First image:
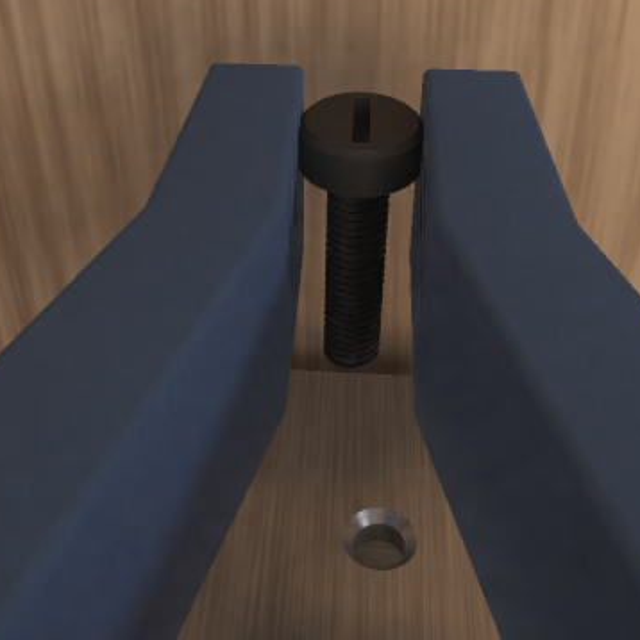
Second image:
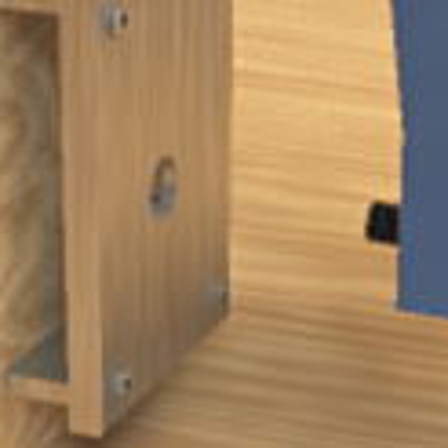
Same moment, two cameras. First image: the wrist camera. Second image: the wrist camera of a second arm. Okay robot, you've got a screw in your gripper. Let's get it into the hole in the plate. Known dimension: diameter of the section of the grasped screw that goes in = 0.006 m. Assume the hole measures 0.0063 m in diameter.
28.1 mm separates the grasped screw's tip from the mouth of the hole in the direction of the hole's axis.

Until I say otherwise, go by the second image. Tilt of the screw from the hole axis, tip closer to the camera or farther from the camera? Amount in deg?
0°
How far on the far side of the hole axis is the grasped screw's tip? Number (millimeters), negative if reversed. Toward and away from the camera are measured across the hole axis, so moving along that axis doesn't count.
+4.7
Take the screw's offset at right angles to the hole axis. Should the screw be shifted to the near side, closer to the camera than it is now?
Yes
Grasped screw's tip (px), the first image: x=351, y=352
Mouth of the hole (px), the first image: x=379, y=538
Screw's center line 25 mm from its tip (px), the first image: x=360, y=151
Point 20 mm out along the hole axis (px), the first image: x=388, y=421
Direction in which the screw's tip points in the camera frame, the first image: [0.01, 0.81, 0.58]
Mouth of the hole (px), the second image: x=163, y=188
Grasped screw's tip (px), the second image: x=371, y=221
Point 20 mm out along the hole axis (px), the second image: x=303, y=209
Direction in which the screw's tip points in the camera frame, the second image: [-0.93, -0.19, 0.32]
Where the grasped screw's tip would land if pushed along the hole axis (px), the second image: x=176, y=192
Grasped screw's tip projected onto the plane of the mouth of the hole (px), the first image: x=344, y=523
